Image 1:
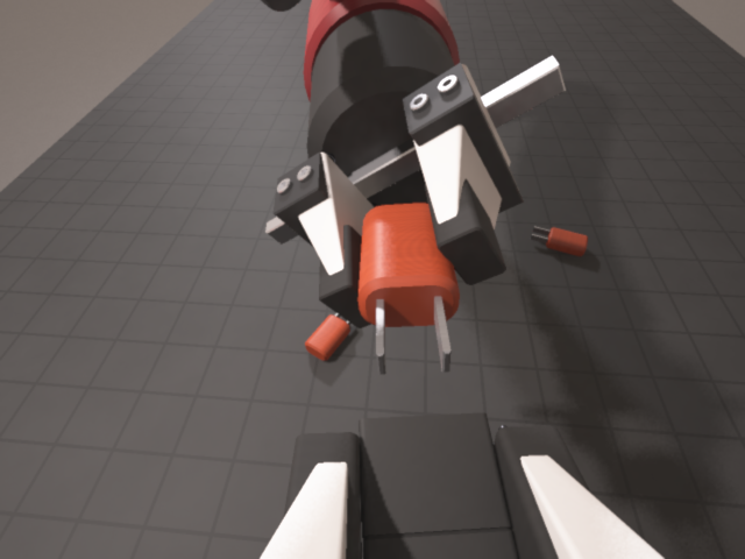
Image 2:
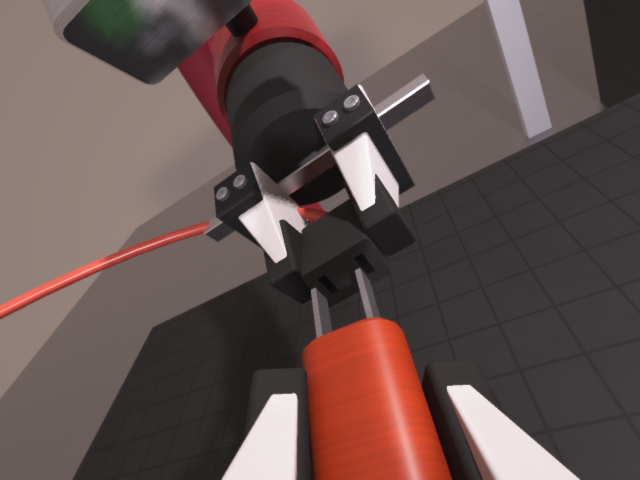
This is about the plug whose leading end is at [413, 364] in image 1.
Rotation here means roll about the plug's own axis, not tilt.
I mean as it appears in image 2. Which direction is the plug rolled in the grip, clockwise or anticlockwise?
Anticlockwise
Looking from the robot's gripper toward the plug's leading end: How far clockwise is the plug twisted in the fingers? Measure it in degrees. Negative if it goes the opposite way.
-28
